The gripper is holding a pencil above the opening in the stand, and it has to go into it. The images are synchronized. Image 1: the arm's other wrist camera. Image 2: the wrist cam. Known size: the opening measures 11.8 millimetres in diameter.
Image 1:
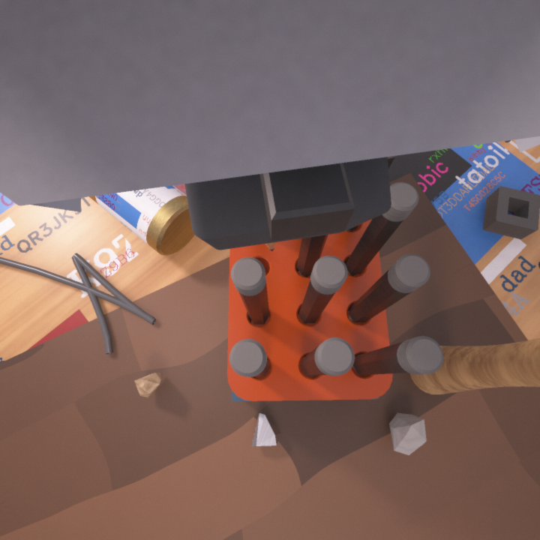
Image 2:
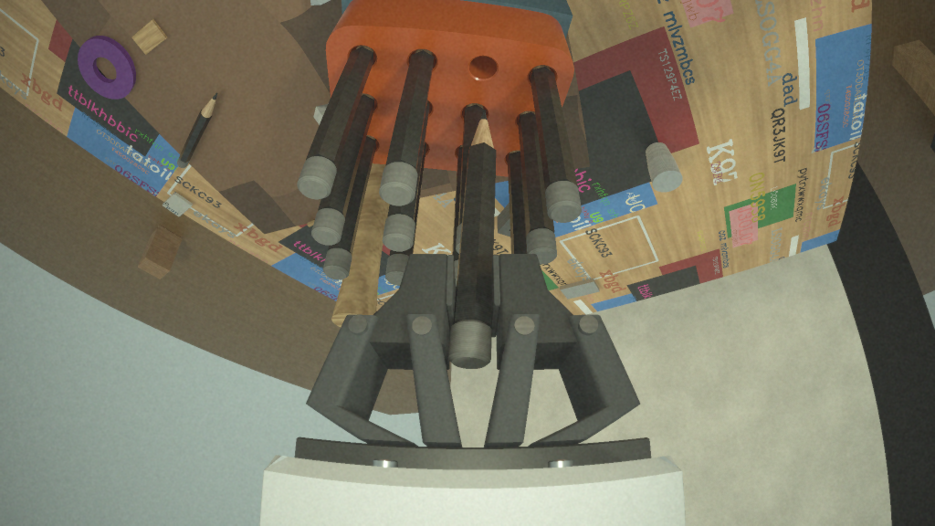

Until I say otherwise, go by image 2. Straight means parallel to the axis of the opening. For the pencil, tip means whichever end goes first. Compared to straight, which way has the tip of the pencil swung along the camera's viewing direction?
Away from the camera
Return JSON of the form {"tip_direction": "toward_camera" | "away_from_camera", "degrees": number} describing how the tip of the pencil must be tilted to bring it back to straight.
{"tip_direction": "toward_camera", "degrees": 2.0}
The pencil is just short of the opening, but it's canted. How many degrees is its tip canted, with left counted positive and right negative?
-1.9°
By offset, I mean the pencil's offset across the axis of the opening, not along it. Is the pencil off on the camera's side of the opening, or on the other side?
the other side
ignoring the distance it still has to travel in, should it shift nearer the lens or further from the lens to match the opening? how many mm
nearer the lens, 7.4 mm
